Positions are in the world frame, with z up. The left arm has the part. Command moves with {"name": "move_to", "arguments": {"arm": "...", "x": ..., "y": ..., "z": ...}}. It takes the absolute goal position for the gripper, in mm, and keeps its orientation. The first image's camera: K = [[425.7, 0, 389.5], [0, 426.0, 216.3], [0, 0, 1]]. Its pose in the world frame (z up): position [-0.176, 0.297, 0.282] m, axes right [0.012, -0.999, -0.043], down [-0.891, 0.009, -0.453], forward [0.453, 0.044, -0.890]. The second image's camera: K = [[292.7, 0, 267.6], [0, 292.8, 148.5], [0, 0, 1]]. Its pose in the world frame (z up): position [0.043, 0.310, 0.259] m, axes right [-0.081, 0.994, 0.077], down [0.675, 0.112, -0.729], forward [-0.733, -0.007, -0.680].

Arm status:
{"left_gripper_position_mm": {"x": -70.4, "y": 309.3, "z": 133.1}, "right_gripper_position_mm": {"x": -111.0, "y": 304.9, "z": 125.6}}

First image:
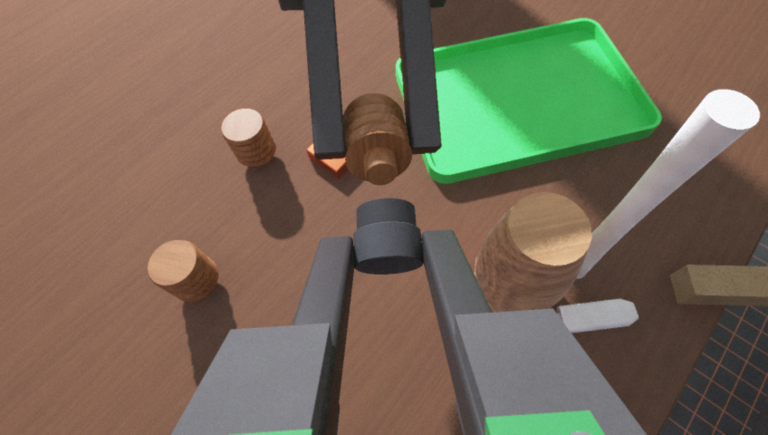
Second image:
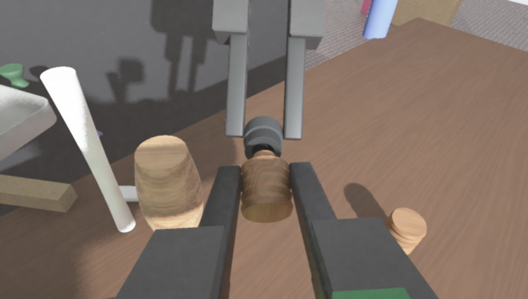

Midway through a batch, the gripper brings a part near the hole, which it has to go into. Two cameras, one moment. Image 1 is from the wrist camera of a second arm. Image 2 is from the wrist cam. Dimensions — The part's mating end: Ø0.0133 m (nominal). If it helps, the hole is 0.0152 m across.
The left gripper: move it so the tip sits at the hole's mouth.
{"name": "move_to", "arguments": {"arm": "left", "x": -82.1, "y": 307.9, "z": 125.0}}
